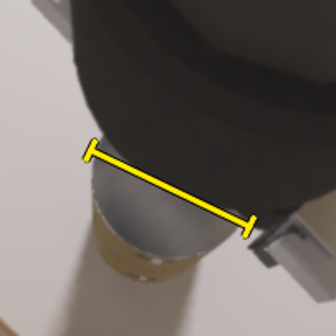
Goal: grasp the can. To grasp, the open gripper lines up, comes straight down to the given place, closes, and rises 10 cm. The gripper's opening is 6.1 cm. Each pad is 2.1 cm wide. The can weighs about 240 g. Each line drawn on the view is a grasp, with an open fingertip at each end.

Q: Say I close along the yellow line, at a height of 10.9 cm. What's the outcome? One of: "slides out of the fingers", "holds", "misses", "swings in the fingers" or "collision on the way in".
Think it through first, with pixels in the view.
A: Open fingertips: (90, 150) and (249, 226)
Way in: clear.
The fingers overlap it by 2.5 cm from their tips.
Width at the pads: 5.2 cm
Once gripped, the pads press on it head-on.
Weight: about 240 g
Center of mass: (159, 204), 0.1 cm horizontally from the middle of where it's gripped
The pads can hold that.
Answer: holds
